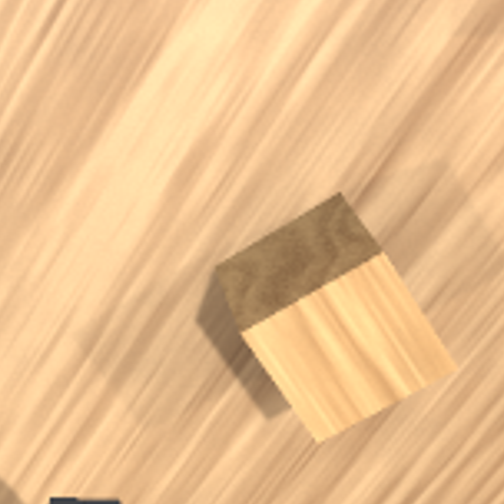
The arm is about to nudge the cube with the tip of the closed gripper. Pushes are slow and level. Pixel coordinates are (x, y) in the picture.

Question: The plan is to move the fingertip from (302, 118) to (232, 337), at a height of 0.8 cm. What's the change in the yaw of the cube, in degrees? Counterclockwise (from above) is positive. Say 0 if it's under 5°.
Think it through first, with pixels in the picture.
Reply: In the picture, it goes mostly down.
The center of mass is at (329, 314). Projected to the push's height, it's at (319, 297).
The push's line passes left of the center of mass.
Pushing down, left of the center of mass, turns it counterclockwise.
Answer: 38
